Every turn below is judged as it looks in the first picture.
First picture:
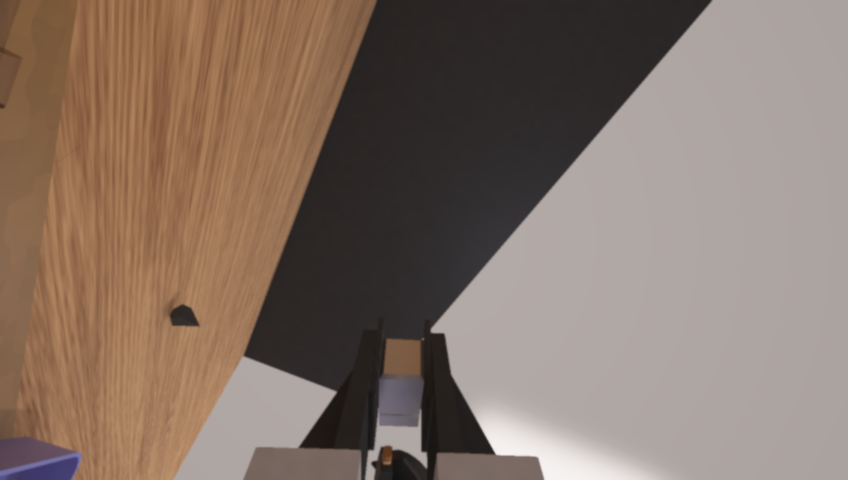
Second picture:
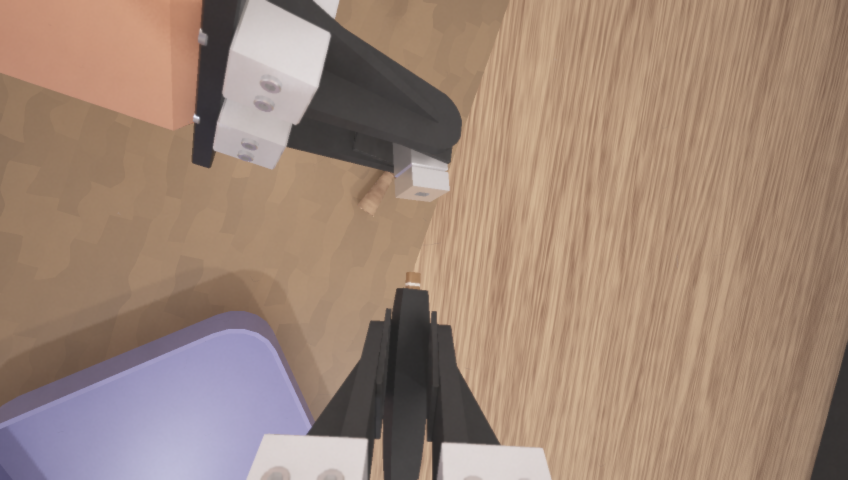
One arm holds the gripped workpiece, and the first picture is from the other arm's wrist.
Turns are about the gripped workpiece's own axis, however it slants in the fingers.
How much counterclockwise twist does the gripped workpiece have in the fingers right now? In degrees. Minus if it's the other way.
32

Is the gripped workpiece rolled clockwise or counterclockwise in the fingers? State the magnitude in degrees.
32° counterclockwise
